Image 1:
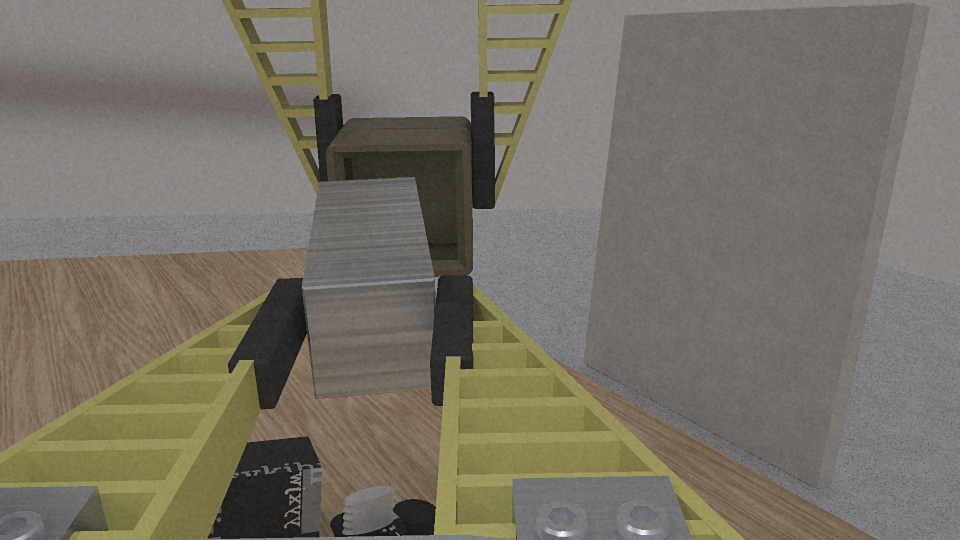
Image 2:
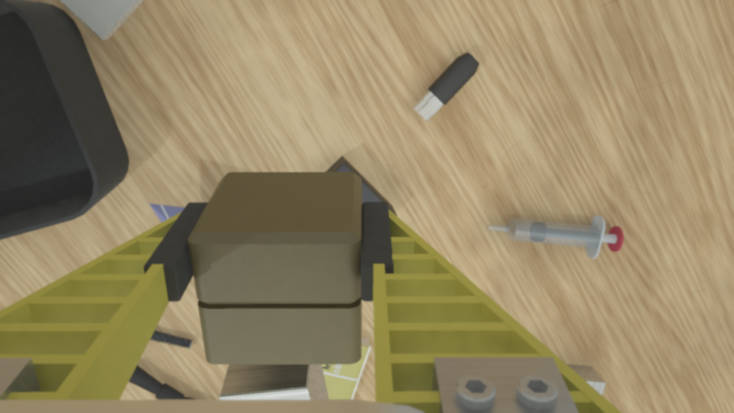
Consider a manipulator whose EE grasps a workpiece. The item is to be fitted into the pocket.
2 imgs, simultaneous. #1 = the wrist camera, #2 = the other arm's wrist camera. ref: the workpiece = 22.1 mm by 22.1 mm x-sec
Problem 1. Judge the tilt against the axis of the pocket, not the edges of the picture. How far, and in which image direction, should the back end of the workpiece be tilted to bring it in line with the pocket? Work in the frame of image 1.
7° to the left
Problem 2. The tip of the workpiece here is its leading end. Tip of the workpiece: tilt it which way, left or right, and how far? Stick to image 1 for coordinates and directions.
7° to the right
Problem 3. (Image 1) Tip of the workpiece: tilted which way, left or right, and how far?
7° to the left
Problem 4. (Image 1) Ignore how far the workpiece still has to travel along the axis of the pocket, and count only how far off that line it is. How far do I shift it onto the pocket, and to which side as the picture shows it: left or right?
6 mm to the right
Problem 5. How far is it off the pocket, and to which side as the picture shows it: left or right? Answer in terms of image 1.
6 mm to the left
